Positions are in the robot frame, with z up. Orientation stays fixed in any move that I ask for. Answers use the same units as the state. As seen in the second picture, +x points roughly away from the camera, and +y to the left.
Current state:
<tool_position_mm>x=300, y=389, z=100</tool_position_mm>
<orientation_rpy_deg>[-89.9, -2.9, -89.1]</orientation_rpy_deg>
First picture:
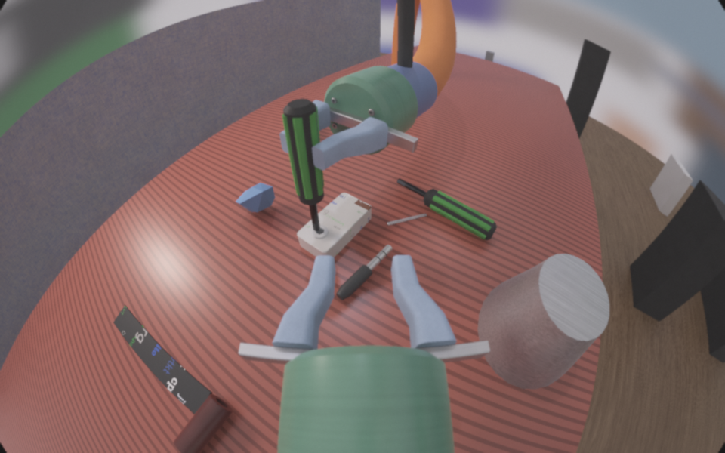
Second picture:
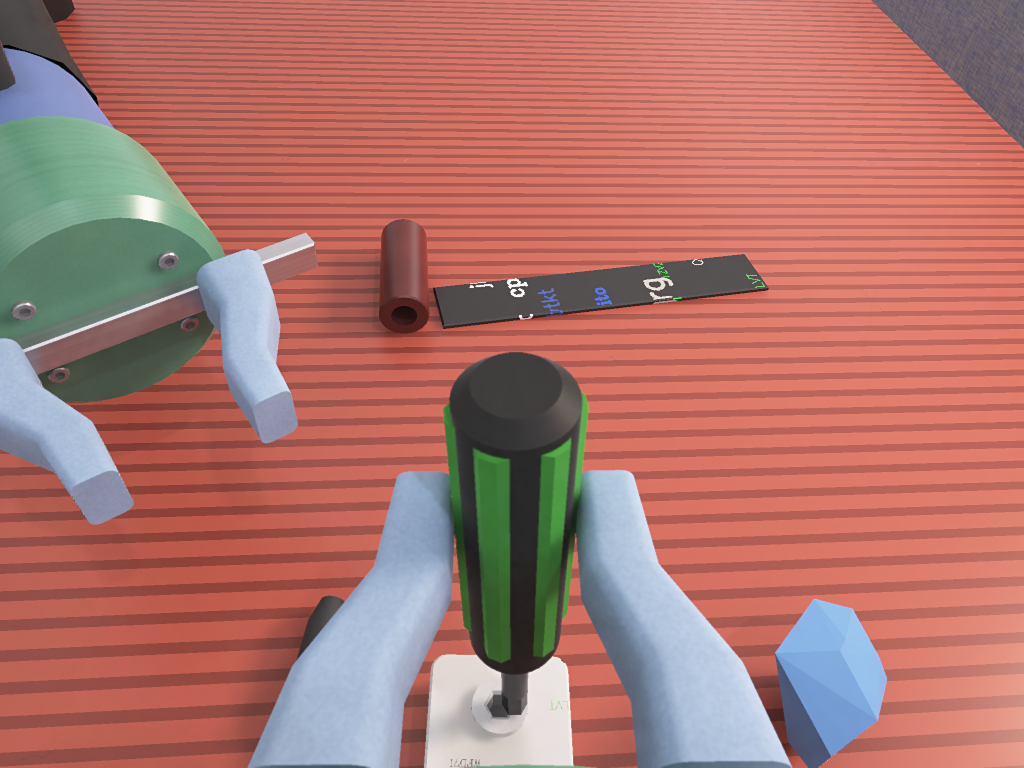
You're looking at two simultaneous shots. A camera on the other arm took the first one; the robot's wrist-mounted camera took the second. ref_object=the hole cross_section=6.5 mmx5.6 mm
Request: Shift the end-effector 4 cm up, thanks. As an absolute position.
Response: x=300, y=389, z=140
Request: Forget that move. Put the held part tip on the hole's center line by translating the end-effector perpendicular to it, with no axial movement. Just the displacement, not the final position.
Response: x=0, y=4, z=0
